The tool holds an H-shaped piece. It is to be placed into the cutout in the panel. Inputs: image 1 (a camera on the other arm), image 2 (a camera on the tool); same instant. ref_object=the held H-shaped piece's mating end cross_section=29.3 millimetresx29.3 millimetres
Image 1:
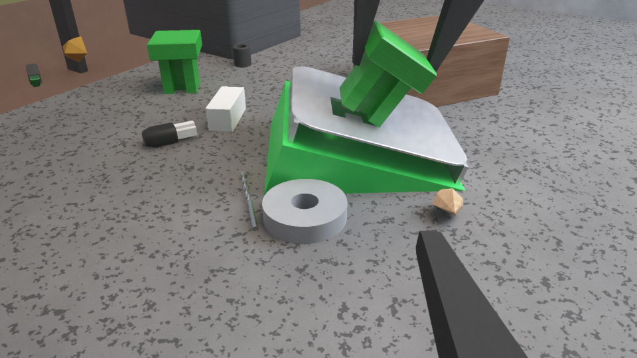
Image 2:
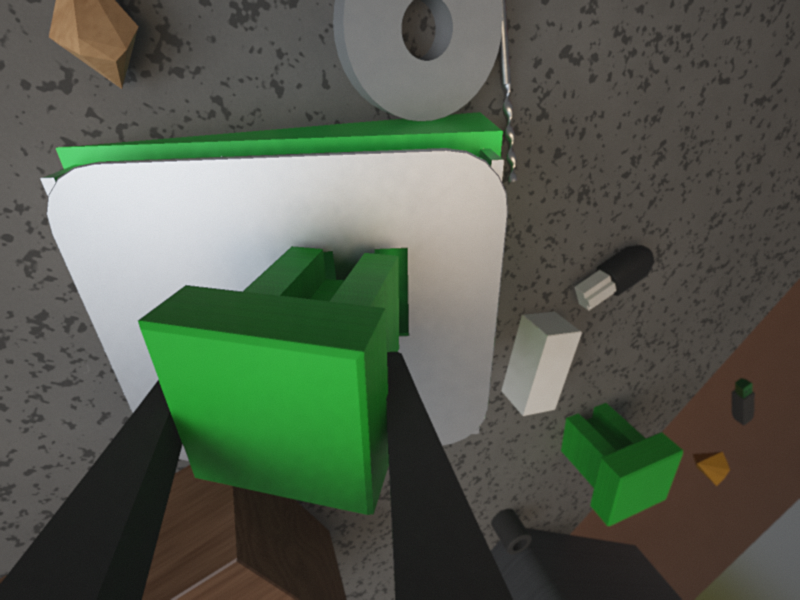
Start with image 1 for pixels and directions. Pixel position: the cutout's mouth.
(352, 111)
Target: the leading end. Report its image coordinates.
(358, 107)
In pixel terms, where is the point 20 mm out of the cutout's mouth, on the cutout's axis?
(362, 83)
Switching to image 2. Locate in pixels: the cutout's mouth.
(357, 297)
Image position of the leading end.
(347, 299)
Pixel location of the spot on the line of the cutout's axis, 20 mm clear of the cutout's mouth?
(356, 336)
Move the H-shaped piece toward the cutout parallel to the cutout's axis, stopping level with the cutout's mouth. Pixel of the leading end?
(348, 291)
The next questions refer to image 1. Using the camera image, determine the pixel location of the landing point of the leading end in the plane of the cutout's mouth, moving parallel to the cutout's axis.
(356, 113)
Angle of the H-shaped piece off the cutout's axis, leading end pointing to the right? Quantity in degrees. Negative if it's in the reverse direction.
-16
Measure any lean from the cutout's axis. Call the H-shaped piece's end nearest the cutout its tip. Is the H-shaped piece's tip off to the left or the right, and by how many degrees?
The left, 16°
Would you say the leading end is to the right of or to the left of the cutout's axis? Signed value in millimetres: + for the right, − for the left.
+3.0
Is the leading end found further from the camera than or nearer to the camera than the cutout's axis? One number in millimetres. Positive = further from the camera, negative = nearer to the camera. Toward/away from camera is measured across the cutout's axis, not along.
-1.3
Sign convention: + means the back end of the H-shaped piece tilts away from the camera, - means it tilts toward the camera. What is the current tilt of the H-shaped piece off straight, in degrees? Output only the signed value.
+4
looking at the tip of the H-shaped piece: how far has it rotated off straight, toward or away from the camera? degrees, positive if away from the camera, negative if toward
-4°
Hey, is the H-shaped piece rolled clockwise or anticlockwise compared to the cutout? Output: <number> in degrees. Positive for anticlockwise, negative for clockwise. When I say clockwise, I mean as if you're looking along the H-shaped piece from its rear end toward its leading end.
-1
